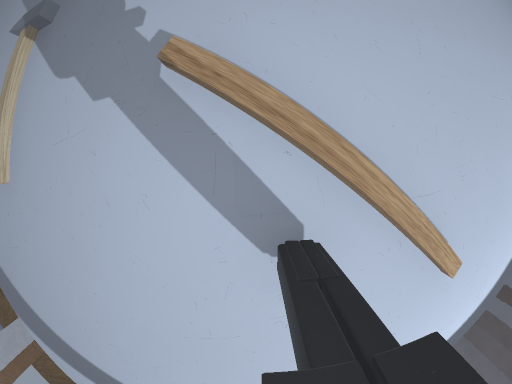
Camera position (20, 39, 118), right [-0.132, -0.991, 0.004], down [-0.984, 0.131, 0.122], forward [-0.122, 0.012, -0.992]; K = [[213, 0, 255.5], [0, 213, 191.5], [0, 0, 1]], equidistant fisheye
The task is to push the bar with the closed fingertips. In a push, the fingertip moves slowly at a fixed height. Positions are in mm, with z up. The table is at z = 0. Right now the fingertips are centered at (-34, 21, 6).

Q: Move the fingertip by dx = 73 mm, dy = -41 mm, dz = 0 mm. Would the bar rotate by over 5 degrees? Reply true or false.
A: true
